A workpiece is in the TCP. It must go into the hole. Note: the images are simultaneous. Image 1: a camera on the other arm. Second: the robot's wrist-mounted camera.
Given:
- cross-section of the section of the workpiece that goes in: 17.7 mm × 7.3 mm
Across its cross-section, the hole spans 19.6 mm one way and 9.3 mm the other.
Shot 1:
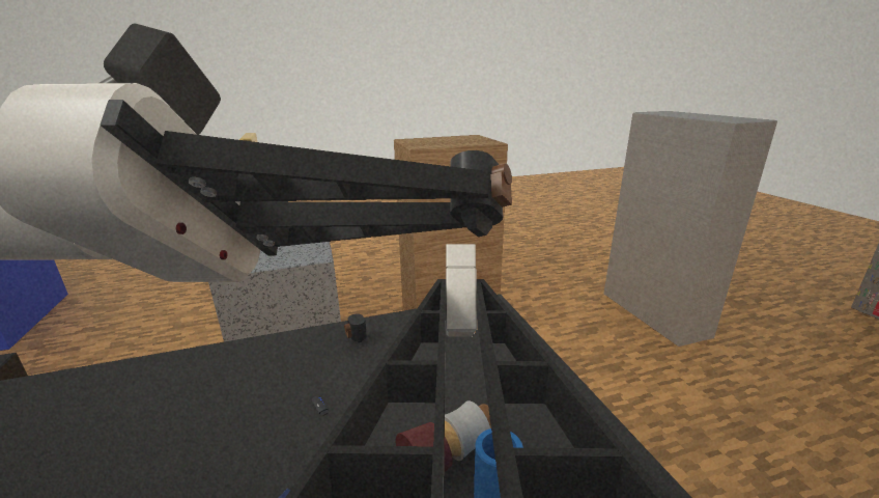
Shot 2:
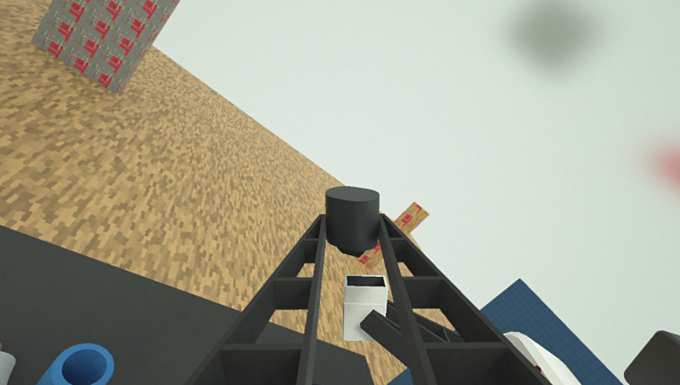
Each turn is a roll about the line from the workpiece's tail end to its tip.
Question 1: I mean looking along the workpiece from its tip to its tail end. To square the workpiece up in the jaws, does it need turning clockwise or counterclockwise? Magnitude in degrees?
Clockwise, 29°
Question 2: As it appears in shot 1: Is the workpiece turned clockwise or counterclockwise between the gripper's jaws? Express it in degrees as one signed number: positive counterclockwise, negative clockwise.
29
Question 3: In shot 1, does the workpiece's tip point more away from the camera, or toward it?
Toward
